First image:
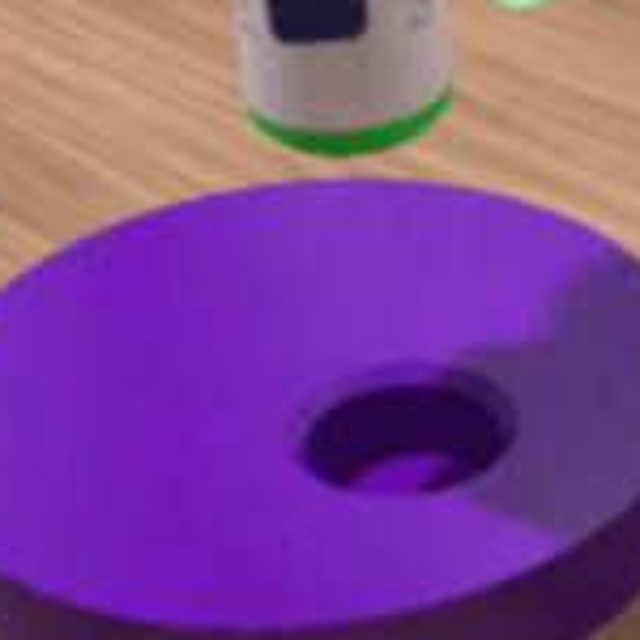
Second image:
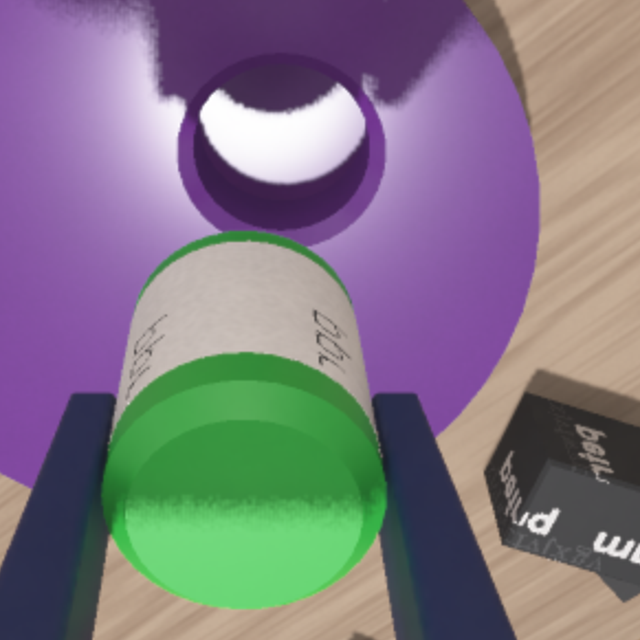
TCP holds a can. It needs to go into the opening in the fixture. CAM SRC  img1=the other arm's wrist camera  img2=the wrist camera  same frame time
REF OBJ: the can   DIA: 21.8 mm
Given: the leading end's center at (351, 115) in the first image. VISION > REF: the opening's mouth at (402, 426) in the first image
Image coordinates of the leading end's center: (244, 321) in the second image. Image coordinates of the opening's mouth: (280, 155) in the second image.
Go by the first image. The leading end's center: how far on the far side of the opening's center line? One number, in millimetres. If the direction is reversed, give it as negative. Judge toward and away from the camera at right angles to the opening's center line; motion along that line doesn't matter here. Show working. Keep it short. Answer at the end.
The first image: leading end at (351, 115), opening at (402, 426)
The second image: leading end at (244, 321), opening at (280, 155)
Let g be the gap along the axis, d the offset away from the first image's camera, and s the offset to the right in the first image
s ≈ -2.9 mm
In the first image it looks 34.0 mm out along the axis: 0.82 g + 0.58 d = 34.0
In the second image it looks -3.1 mm across the axis (right is positive): -1.0 d - 0.06 s = -3.1
Solving: g = 39.1 mm, d = 3.3 mm
So: 3.3
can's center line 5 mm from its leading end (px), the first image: (347, 75)
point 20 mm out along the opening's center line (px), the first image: (390, 281)
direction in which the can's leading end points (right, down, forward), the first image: [0.03, 0.67, 0.74]
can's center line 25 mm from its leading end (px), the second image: (244, 481)
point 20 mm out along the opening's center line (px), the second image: (278, 215)
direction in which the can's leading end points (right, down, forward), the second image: [0.00, -0.41, 0.91]
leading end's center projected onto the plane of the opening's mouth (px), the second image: (256, 176)
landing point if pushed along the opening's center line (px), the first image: (376, 412)
